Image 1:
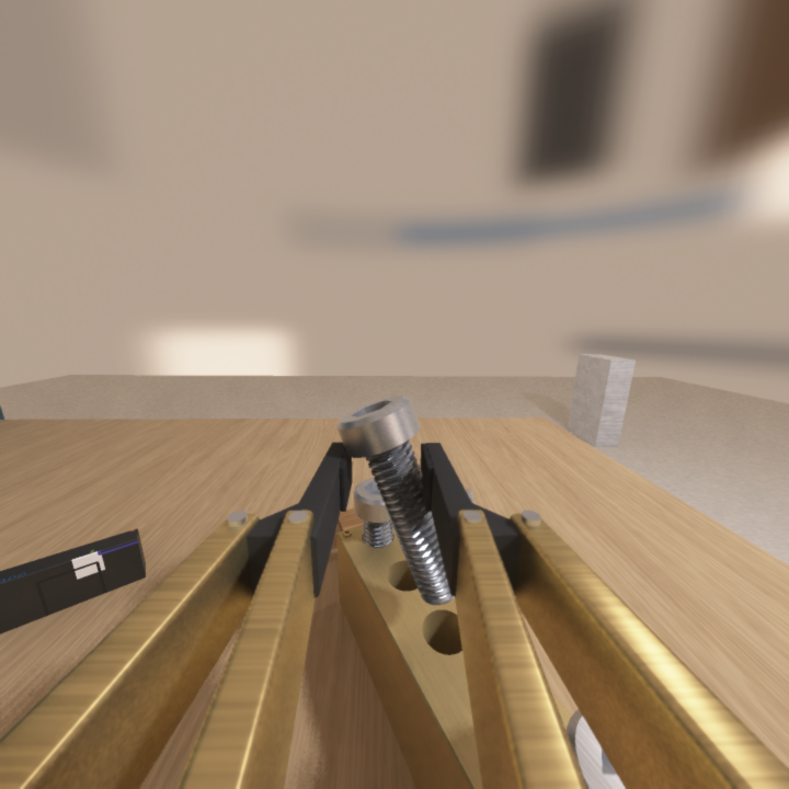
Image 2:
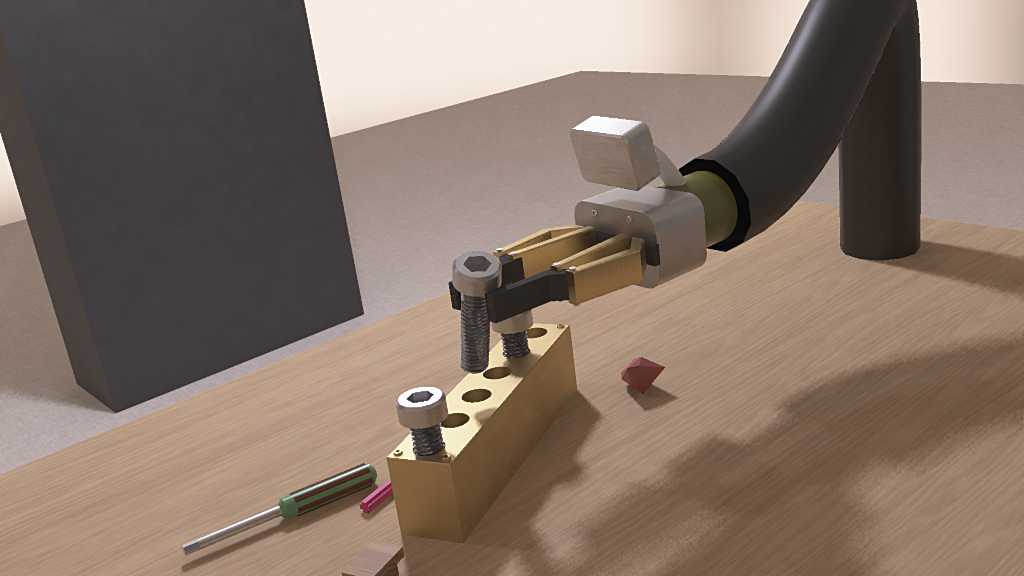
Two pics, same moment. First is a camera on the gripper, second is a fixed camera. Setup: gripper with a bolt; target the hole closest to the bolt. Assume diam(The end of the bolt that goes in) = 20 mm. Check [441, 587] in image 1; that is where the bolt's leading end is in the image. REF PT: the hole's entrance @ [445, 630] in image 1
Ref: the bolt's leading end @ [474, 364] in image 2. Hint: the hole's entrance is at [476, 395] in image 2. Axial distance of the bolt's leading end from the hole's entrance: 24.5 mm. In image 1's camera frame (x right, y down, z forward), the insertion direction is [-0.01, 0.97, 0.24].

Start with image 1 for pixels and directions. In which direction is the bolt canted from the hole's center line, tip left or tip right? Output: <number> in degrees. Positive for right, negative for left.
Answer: +21.4
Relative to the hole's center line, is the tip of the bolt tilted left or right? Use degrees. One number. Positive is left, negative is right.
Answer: -21.4
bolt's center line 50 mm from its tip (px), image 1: [402, 488]
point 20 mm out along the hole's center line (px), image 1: [447, 595]
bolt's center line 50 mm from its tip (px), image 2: [475, 308]
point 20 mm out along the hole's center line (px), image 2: [472, 369]
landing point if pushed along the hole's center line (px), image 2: [479, 396]
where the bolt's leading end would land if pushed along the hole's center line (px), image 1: [438, 630]
